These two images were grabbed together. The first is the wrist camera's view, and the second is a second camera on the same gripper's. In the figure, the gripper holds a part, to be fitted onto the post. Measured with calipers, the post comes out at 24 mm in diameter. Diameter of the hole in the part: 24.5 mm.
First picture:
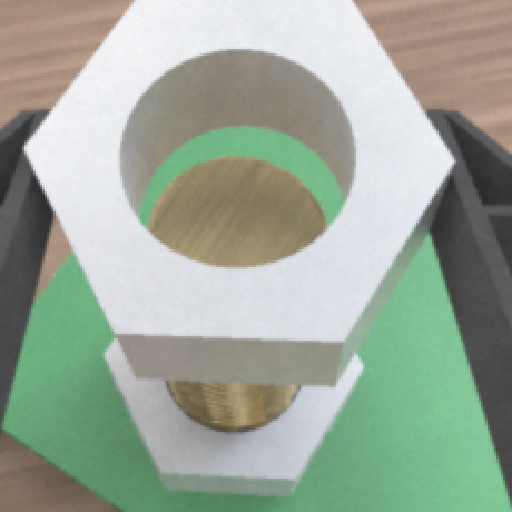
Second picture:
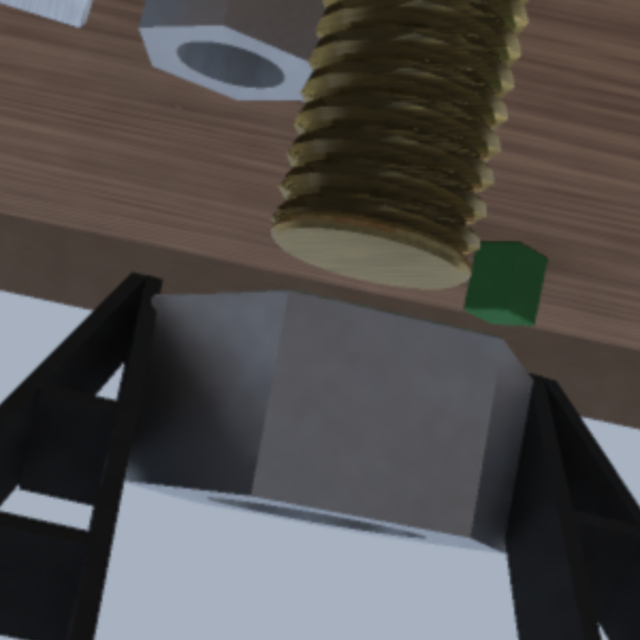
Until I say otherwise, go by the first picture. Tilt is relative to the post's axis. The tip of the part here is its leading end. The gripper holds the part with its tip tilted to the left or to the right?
The tip is tilted to the right.
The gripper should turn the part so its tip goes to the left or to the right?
So the tip goes to the left.
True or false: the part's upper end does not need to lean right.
false
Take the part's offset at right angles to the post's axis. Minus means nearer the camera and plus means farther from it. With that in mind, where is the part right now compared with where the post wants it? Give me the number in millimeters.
-1 mm
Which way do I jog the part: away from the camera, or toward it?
away
